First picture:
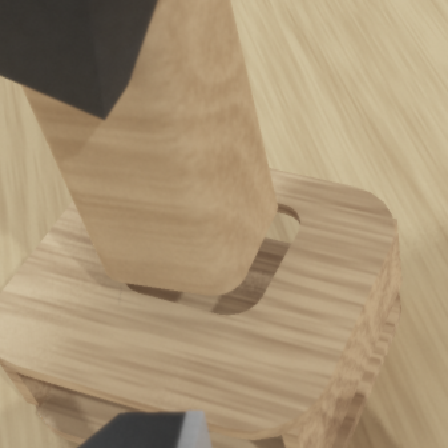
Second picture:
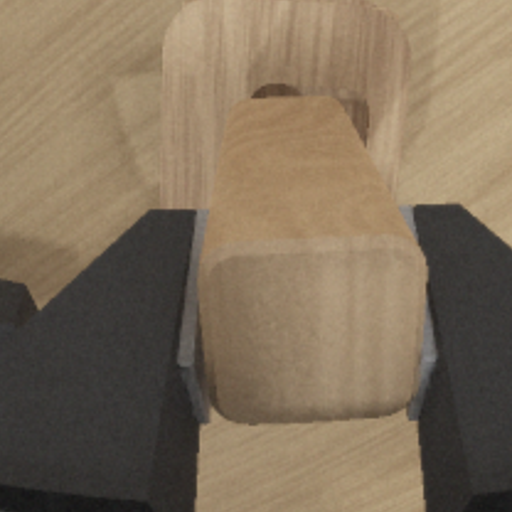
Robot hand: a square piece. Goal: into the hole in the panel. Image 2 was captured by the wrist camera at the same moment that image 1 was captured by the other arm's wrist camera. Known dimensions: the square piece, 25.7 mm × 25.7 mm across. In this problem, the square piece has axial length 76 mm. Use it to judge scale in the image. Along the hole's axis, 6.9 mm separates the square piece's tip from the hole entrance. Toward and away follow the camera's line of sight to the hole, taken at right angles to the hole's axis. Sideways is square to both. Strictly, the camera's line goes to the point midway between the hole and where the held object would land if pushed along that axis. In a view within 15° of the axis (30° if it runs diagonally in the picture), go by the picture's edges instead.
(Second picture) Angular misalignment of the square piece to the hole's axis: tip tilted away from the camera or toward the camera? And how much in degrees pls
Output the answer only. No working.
away, 2°

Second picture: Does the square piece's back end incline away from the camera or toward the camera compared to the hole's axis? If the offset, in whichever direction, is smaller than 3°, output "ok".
ok

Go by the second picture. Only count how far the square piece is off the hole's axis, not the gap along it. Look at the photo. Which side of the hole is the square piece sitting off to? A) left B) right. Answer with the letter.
A

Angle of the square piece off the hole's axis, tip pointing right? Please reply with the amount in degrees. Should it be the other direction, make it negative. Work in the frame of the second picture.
-3

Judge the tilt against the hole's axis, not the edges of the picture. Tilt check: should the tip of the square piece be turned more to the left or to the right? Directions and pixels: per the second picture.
right

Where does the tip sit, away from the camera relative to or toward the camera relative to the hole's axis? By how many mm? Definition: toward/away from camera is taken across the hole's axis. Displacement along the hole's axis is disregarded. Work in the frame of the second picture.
toward, 0.3 mm

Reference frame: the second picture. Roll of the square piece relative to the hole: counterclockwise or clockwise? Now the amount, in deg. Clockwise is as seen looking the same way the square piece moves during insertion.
counterclockwise, 5°

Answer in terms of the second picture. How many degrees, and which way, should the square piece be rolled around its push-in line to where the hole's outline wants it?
5° clockwise.
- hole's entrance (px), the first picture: (213, 246)
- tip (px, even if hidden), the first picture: (194, 239)
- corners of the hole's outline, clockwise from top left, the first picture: (183, 181), (310, 210), (248, 322), (110, 285)
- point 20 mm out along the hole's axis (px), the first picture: (188, 170)
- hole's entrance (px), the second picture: (306, 144)
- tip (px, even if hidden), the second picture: (287, 153)
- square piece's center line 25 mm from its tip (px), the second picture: (293, 192)
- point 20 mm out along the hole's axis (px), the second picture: (308, 175)
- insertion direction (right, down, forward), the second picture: [-0.01, -0.23, 0.97]
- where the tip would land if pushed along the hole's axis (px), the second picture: (287, 143)
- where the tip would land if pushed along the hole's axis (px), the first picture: (203, 264)
